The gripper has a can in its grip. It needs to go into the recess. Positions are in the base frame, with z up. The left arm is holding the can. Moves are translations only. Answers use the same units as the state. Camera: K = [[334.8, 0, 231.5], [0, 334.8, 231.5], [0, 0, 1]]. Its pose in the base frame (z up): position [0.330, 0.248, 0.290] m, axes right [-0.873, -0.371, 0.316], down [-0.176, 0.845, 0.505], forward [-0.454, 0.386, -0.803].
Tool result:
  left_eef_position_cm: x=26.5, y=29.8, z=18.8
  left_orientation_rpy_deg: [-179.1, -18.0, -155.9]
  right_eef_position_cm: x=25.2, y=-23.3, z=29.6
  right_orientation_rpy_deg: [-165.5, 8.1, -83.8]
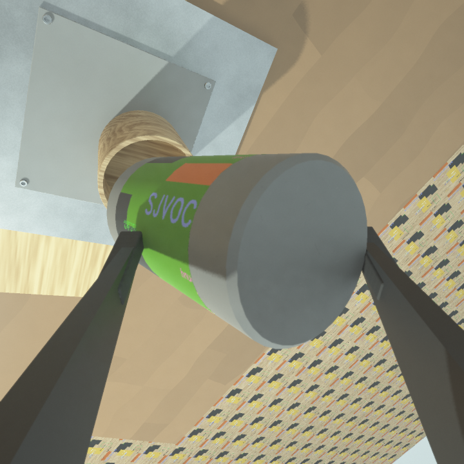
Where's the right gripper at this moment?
x=25.2, y=-23.3, z=29.6

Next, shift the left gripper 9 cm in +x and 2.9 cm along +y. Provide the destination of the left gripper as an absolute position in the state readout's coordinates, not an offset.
x=35.5, y=32.7, z=18.8
